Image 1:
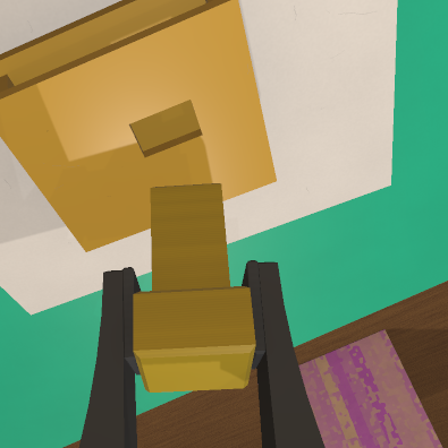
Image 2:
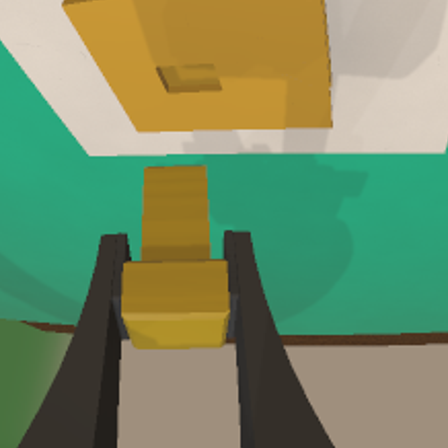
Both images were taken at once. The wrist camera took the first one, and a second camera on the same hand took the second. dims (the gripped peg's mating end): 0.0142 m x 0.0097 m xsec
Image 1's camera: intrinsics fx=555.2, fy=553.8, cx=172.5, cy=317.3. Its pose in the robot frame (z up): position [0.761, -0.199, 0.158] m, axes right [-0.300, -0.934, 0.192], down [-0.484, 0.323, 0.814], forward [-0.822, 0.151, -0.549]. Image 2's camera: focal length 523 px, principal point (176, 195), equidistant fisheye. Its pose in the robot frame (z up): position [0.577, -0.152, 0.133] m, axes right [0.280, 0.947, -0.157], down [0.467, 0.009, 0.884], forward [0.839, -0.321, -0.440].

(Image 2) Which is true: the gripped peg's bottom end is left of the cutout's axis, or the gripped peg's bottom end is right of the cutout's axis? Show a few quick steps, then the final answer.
Tip at (175, 175), cutout at (189, 79)
Gap along the axis ≈ 26.7 mm
Pushed straight in, it lands at (192, 87)
Its miss has a component of 4.2 px right
Scale that way ≈ 3.86 px/mm
Offset = 4.2 / 3.86 = 1.1 mm
Final answer: right
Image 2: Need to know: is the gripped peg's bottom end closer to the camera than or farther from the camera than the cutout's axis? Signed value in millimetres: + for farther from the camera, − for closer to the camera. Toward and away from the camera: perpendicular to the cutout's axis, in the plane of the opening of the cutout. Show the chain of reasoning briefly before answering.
Image 2: tip at (175, 175), cutout at (189, 79)
Image 1: tip at (186, 197), cutout at (166, 129)
Let g be the gap along the axis, d the offset away from image 2's camera, and s the offset to the right in image 2
s ≈ 1.1 mm
In image 2 it looks 22.9 mm out along the axis: 0.78 g + 0.63 d = 22.9
In image 1 it looks 13.9 mm out along the axis: 0.62 g - 0.75 d - 0.23 s = 13.9
Solving: g = 26.7 mm, d = 3.2 mm
Final answer: +3.2
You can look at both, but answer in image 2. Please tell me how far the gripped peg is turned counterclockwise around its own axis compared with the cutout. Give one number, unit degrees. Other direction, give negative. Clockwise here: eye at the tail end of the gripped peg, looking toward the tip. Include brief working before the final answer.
Across its tip, its midline runs from (149, 176) to (202, 175)
Matched to the cutout, that would run from (151, 180) to (201, 171)
So it's rolled about 14° clockwise
Final answer: -14
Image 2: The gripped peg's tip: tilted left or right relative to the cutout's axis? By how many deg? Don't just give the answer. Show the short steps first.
Tip at (175, 175)
30 mm back along its center line: (176, 293)
If it were straight, that would be at (153, 298)
The difference has a component of 21.4 px right
At about 4.78 px/mm, that's 21.4 / 4.78 = 4.5 mm
Its tail end leans asin(4.5 / 30) = 9° that way, so its tip points left
Final answer: 9° left
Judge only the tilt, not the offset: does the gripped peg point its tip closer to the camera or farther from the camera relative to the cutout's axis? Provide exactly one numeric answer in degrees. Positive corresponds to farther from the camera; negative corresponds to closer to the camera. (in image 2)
+9
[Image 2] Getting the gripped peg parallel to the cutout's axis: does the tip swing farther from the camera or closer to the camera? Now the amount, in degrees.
9° closer
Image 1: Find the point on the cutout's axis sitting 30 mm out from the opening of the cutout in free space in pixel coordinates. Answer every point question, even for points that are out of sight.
(193, 219)
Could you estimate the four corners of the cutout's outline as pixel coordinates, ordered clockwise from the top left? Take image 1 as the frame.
(128, 124), (190, 99), (202, 134), (144, 157)
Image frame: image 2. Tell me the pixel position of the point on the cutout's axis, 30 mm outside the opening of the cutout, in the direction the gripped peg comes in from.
(170, 180)
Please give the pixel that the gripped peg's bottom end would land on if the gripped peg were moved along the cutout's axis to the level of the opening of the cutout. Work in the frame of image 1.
(162, 118)
